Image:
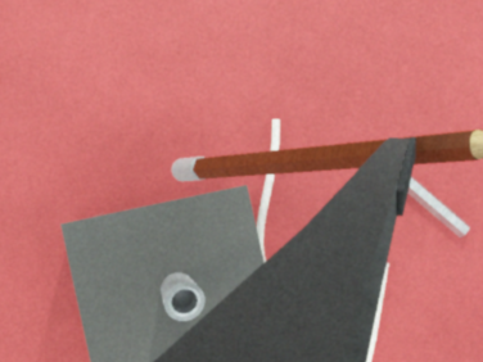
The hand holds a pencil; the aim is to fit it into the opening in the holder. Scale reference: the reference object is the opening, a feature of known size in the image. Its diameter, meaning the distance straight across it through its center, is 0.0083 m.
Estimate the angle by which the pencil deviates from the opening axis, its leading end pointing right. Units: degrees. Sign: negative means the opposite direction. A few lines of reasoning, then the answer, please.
Leading end at [180, 170]
50 mm back along its center line: [271, 162]
If it were straight, that would be at [189, 155]
The difference has a component of 83.9 px right
At about 3.66 px/mm, that's 83.9 / 3.66 = 22.9 mm
Its back end leans asin(22.9 / 50) = 27° that way, so its leading end points left
Final answer: -27
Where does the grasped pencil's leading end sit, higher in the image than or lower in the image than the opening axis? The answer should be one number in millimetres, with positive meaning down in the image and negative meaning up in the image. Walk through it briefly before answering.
Leading end at [180, 170], opening at [184, 301]
Gap along the axis ≈ 3.3 mm
Pushed straight in, it lands at [180, 170]
Its miss has a component of 131.1 px up in the image
Scale that way ≈ 2.93 px/mm
Offset = 131.1 / 2.93 = 44.7 mm
Final answer: -44.7
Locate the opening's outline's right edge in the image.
[197, 301]
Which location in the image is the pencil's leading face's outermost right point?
[188, 170]
